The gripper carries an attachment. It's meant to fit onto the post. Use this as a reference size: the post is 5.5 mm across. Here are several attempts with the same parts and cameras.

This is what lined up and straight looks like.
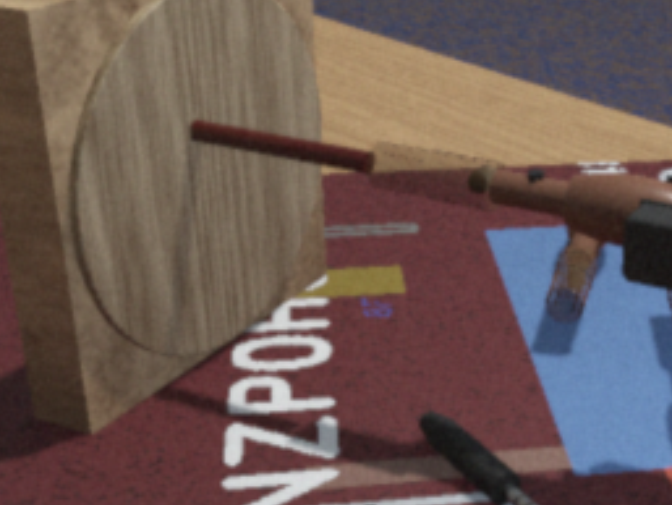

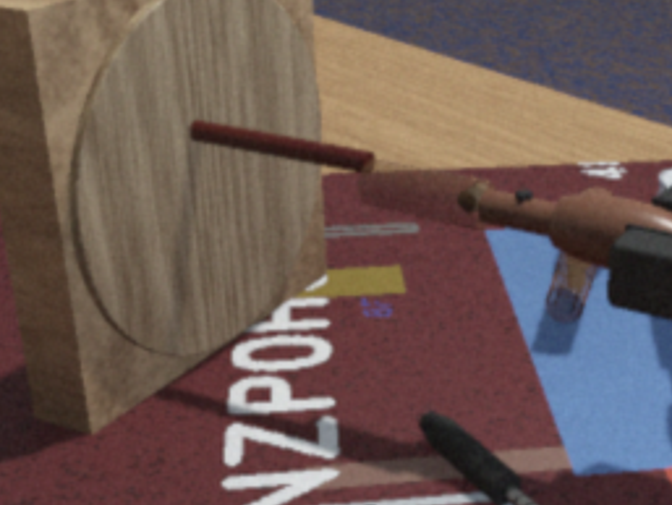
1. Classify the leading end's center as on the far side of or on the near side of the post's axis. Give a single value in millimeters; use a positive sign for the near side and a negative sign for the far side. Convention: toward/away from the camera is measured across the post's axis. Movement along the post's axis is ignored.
-1.6
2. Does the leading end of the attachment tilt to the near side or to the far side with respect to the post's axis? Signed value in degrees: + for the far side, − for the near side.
2
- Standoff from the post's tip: 0.3 mm

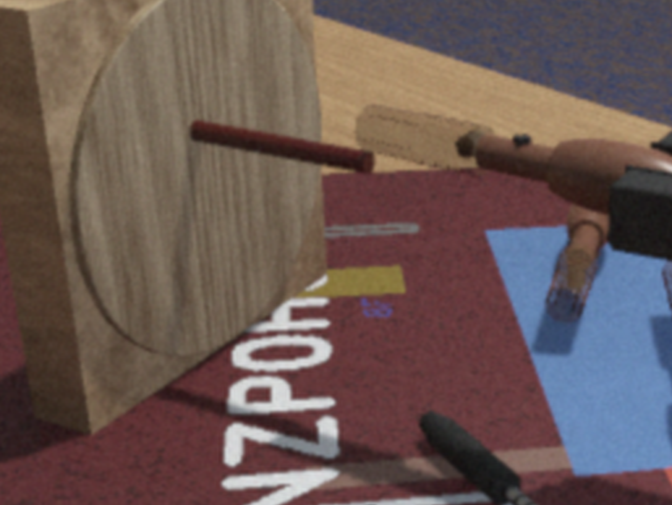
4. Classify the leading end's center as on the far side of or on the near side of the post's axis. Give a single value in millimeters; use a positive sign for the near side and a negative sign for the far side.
4.1
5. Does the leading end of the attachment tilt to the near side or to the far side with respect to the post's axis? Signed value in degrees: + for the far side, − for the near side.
3
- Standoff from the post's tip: 0.5 mm
